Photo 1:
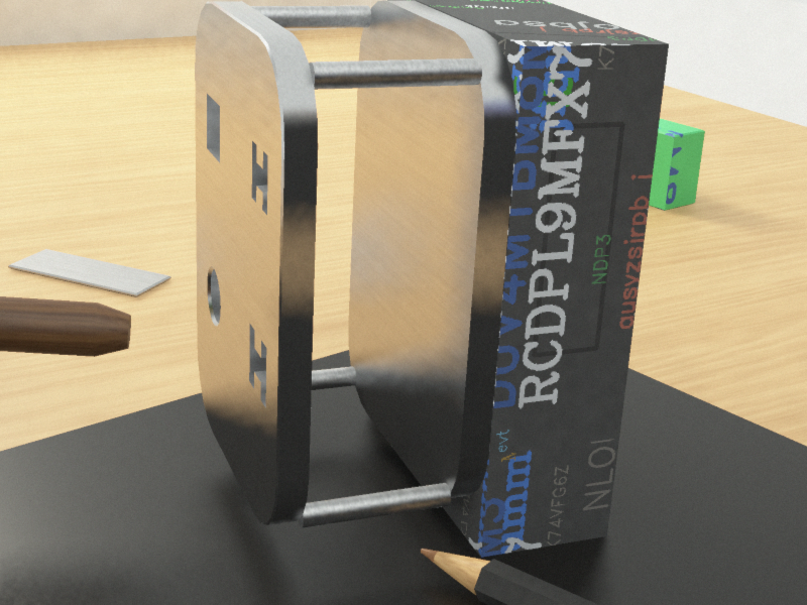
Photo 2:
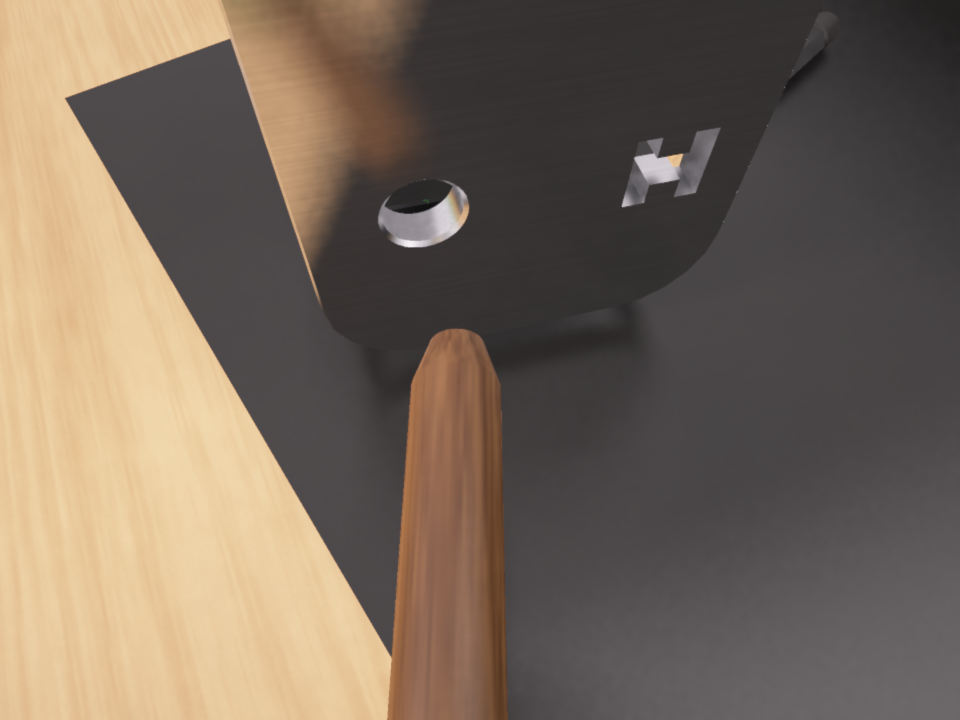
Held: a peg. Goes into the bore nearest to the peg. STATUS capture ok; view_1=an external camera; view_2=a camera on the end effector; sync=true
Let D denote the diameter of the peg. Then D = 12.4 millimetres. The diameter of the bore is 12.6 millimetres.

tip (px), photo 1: (129, 331)
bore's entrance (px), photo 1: (213, 296)
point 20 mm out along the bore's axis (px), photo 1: (126, 303)
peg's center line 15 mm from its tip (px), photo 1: (62, 327)
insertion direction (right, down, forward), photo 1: [0.93, -0.09, 0.35]
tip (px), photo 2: (457, 345)
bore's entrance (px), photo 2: (424, 215)
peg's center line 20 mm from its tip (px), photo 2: (453, 472)
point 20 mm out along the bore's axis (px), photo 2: (455, 320)
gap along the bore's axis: 19.6 mm
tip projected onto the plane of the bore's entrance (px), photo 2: (427, 245)
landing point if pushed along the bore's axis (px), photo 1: (213, 323)
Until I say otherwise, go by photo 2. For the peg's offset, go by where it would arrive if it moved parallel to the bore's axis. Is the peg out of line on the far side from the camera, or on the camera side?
On the far side from the camera, 6.8 mm.
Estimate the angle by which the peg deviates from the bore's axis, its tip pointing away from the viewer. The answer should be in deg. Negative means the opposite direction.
6
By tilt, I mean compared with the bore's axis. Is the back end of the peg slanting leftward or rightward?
It slants leftward.
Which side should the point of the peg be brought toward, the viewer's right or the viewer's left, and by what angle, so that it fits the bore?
The viewer's left, 14°
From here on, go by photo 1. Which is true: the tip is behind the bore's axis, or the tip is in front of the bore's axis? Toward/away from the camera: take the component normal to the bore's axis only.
behind
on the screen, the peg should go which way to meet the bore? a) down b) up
b
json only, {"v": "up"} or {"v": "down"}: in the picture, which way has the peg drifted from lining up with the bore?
{"v": "down"}
